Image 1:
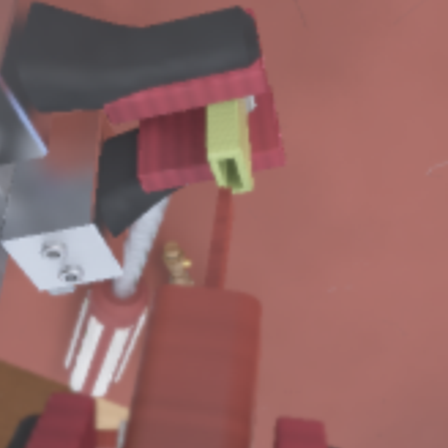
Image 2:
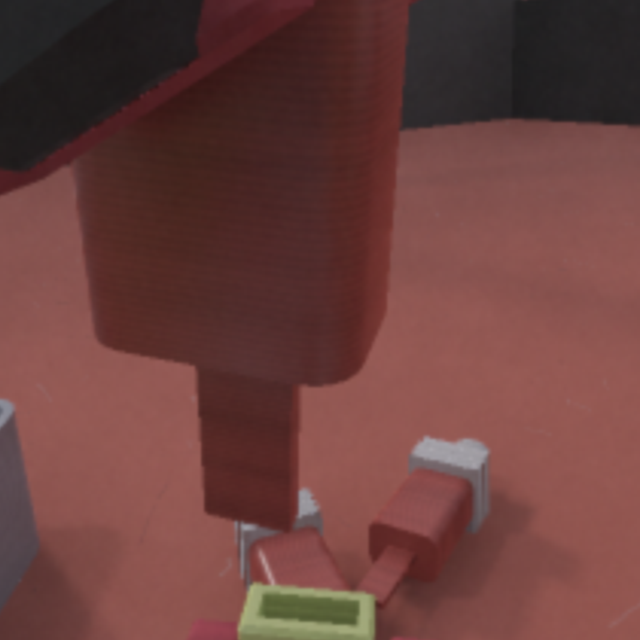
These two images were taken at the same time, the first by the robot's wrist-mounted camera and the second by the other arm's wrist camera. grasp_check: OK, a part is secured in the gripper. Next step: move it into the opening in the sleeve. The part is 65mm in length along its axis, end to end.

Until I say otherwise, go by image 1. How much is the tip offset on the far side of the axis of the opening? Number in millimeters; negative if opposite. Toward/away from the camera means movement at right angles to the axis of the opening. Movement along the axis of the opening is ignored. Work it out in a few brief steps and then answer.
Image 1: tip at (226, 200), opening at (230, 174)
Image 2: tip at (251, 516), opening at (309, 608)
Let g be the gap along the axis, d the offset away from image 1's camera, and s the offset to the right in image 1
s ≈ -0.7 mm
In image 1 it looks 3.4 mm out along the axis: 0.78 g + 0.62 d = 3.4
In image 2 it looks -4.4 mm across the axis (right is positive): 0.96 d + 0.28 s = -4.4
Solving: g = 7.8 mm, d = -4.4 mm
=> -4.4
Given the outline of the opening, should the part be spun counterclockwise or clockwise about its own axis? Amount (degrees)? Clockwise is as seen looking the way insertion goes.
10° counterclockwise
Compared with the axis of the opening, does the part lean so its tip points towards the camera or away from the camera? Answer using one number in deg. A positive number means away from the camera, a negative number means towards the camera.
-2
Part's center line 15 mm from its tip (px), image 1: (211, 305)
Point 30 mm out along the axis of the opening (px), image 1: (240, 380)
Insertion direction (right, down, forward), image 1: [-0.01, -0.69, 0.72]
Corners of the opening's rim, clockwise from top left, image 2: (263, 591), (359, 600), (358, 626), (256, 617)
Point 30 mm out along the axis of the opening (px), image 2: (319, 224)
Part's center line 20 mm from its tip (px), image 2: (245, 272)
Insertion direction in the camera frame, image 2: [-0.03, 0.96, 0.29]
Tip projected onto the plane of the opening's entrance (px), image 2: (251, 602)
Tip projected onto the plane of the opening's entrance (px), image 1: (224, 156)
